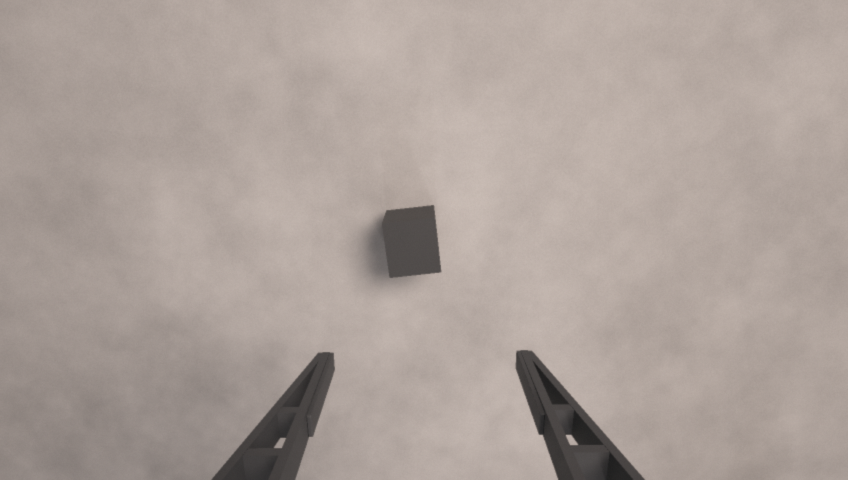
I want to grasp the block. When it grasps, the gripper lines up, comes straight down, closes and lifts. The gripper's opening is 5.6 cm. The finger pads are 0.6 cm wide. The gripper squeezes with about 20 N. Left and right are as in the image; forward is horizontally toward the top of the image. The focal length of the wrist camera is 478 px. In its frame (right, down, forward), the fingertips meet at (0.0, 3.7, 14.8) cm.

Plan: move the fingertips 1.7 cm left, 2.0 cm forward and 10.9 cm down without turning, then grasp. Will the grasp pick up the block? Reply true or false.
false

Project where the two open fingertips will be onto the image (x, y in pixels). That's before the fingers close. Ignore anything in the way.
(337, 216) and (445, 215)
